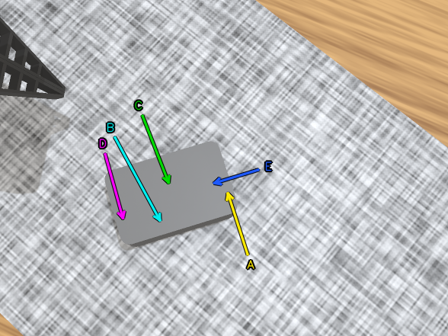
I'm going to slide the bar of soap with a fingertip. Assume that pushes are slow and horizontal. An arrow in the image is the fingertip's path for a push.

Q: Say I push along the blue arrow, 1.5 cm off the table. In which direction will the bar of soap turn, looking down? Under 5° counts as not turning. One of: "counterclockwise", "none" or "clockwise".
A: none
